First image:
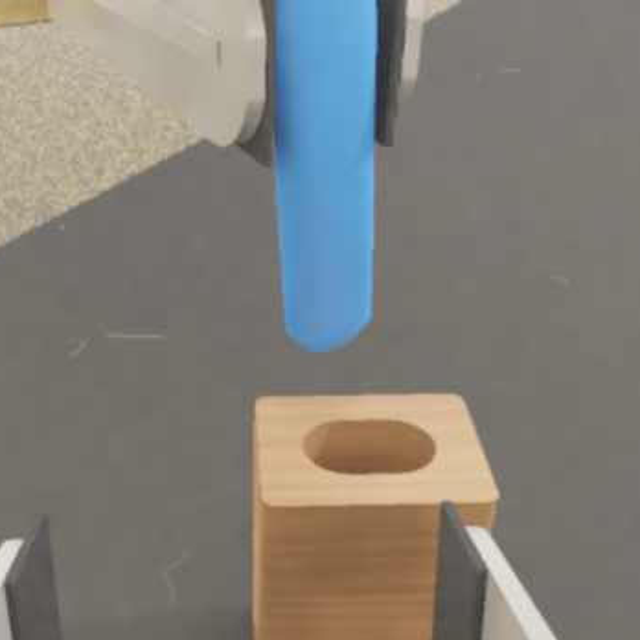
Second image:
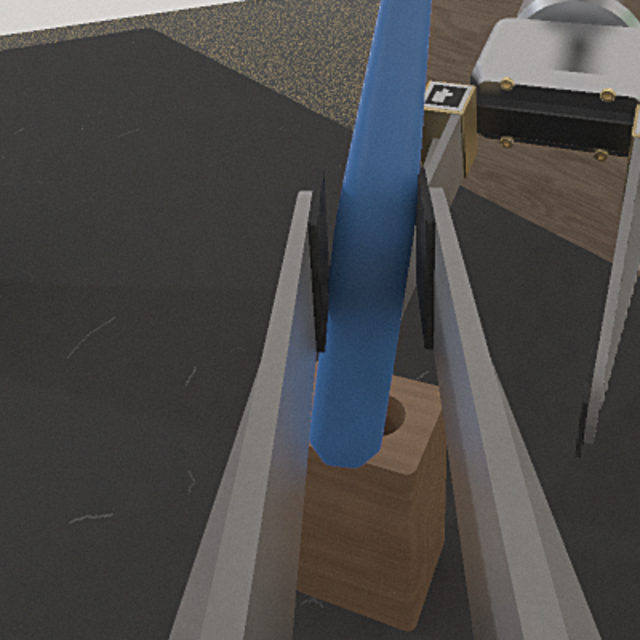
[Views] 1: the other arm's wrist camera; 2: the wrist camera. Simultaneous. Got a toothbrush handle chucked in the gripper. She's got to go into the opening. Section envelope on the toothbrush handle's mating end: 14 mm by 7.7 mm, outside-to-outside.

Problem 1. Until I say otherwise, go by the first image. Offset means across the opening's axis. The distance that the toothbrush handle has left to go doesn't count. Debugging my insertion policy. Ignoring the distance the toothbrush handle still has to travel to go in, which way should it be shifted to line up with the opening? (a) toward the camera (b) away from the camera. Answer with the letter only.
a
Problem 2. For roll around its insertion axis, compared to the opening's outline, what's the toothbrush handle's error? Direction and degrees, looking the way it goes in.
Counterclockwise 22°
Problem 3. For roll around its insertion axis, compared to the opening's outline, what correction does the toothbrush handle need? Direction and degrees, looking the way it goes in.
Clockwise 22°
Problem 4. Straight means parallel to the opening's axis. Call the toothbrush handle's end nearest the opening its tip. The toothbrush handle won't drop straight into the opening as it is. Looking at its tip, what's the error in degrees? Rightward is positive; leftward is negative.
+4°
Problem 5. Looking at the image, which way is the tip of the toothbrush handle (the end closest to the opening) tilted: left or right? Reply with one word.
right
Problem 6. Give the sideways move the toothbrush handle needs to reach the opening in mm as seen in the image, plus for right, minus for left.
+8 mm
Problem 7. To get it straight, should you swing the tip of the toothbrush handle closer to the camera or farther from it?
closer
